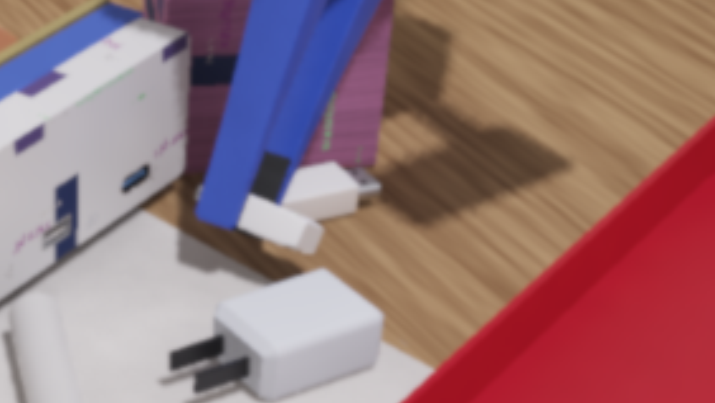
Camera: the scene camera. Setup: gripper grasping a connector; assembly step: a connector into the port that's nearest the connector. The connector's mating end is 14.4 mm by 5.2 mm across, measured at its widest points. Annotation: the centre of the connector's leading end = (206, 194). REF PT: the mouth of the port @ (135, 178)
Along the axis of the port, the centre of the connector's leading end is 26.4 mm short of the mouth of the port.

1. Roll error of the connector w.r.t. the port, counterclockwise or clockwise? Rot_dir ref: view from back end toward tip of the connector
Clockwise

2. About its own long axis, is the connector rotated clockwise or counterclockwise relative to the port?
Clockwise

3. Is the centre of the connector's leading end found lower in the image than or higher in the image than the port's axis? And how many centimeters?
Higher, 0.27 cm

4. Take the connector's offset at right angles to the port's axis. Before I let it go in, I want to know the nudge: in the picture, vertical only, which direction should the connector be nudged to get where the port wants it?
Down

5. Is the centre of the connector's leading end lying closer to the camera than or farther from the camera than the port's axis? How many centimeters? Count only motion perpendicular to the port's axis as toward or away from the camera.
Closer, 0.20 cm

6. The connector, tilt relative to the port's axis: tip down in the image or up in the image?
Up

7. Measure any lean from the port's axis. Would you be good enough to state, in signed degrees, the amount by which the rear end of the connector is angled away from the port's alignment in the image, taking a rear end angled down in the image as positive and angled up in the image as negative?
+3°

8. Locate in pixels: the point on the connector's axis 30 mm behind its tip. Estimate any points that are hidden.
(289, 229)

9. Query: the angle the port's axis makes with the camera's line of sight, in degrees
60°

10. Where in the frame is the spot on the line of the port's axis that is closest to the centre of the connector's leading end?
(206, 204)

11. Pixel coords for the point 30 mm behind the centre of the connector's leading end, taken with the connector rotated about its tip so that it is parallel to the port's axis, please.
(290, 225)

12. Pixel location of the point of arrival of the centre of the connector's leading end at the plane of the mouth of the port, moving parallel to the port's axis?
(136, 169)
